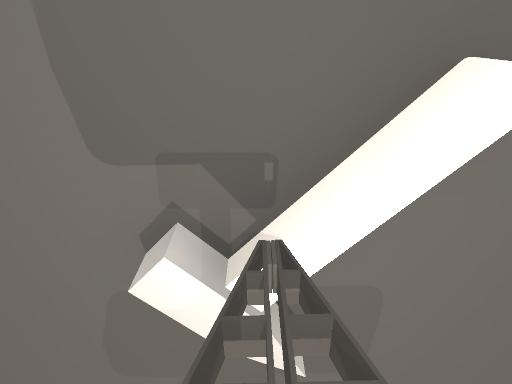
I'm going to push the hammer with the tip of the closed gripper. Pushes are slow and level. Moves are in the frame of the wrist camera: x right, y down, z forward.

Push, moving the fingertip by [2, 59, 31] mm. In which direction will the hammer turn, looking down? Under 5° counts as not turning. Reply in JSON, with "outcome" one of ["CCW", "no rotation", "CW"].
{"outcome": "CW"}
